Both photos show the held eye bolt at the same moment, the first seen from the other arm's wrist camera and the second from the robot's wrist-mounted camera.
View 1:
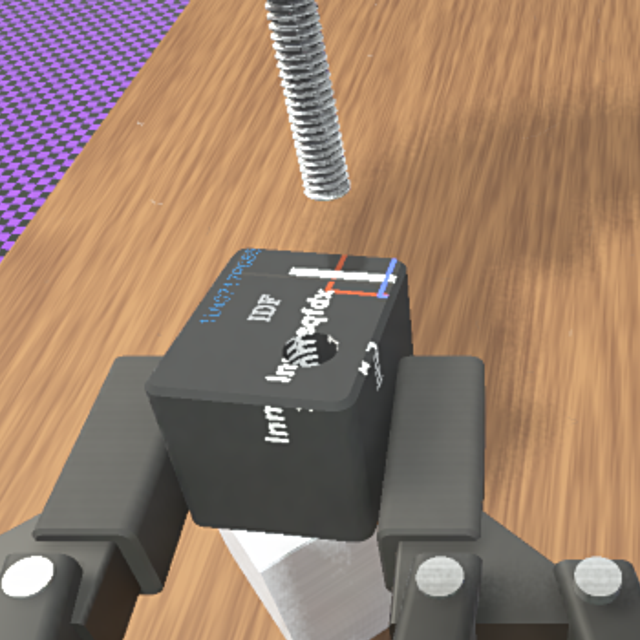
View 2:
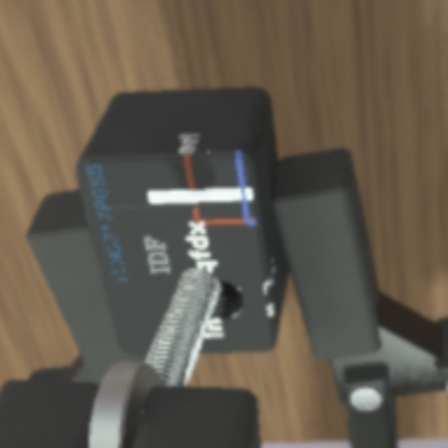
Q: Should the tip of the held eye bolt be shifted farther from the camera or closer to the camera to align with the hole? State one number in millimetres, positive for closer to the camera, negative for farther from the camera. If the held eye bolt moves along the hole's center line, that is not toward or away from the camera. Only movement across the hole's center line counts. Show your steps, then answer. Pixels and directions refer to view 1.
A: View 1: tip at (328, 191), hole at (310, 349)
View 2: tip at (200, 285), hole at (221, 300)
Let g be the gap along the axis, d the offset away from view 1's camera, and s the offset to the right in view 1
s ≈ 4.6 mm
In view 1 it looks 16.4 mm out along the axis: 0.81 g + 0.59 d - 0.02 s = 16.4
In view 2 it looks -1.1 mm out along the axis: 0.54 g - 0.63 d - 0.56 s = -1.1
Solving: g = 13.6 mm, d = 9.3 mm
Answer: 9.3
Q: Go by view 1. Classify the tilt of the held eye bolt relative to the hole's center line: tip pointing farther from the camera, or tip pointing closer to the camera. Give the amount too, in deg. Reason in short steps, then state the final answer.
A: If it were straight, the held eye bolt would be seen about 64° from end-on
It's seen about 65° from end-on
Its back end leans 65 - 64 = 1° farther from the camera, so its tip points closer to the camera
Answer: 1 degree closer
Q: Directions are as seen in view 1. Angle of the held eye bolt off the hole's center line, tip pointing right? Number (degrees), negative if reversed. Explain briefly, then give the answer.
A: Tip at (328, 191)
10 mm back along its center line: (309, 97)
If it were straight, that would be at (314, 97)
The difference has a component of 5.2 px left
At about 10.19 px/mm, that's 5.2 / 10.19 = 0.5 mm
Its back end leans asin(0.5 / 10) = 3° that way, so its tip points right
Answer: 3
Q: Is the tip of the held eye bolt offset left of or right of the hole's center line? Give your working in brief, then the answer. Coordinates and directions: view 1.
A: Tip at (328, 191), hole at (310, 349)
Gap along the axis ≈ 13.6 mm
Pushed straight in, it lands at (343, 298)
Its miss has a component of 40.7 px right
Scale that way ≈ 8.89 px/mm
Offset = 40.7 / 8.89 = 4.6 mm
Answer: right
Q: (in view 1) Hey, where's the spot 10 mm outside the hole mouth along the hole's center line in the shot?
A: (295, 270)
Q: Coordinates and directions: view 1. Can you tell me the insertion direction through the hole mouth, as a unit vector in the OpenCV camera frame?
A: [-0.01, 0.73, 0.68]
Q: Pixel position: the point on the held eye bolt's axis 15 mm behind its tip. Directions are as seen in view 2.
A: (172, 355)
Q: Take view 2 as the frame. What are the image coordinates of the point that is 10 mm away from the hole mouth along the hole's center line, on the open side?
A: (210, 341)
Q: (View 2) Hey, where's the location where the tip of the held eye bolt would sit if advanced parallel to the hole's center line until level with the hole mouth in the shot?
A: (216, 230)
